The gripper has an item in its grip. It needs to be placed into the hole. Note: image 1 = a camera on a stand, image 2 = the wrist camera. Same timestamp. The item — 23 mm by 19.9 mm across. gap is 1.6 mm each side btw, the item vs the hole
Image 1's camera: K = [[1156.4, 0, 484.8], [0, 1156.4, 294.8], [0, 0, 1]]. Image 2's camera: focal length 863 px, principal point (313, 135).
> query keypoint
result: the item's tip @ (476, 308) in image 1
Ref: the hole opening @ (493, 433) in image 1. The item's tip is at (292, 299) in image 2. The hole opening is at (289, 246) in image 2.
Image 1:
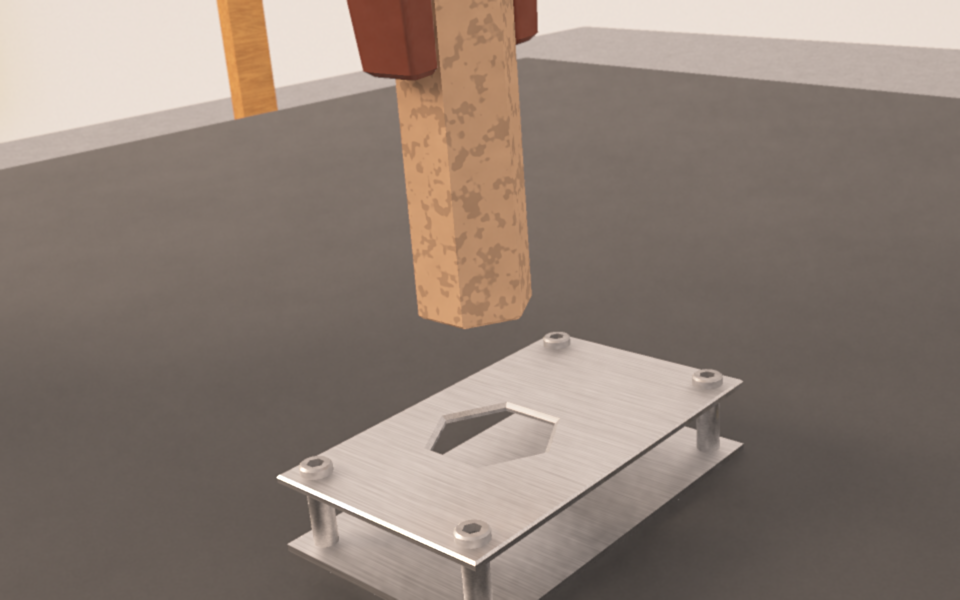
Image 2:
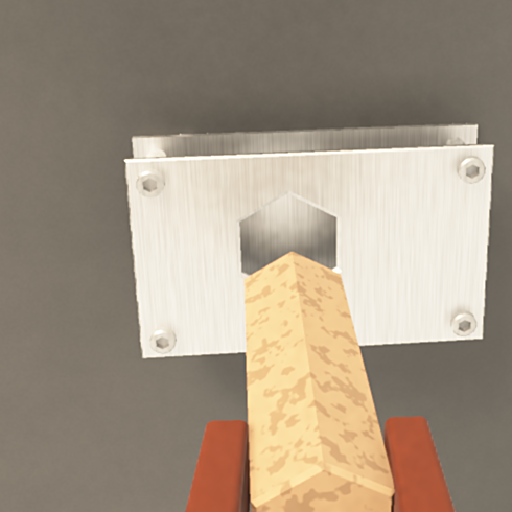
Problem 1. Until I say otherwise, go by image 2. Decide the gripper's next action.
It's lined up and straight, so push it straight in.
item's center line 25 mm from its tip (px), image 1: (466, 183)
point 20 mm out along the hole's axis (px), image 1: (485, 341)
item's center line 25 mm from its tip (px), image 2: (302, 368)
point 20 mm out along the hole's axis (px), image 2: (294, 287)
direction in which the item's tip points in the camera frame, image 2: [-0.09, -0.32, 0.94]
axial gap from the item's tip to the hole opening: 27.0 mm
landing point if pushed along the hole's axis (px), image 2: (286, 242)
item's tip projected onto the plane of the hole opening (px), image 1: (486, 433)
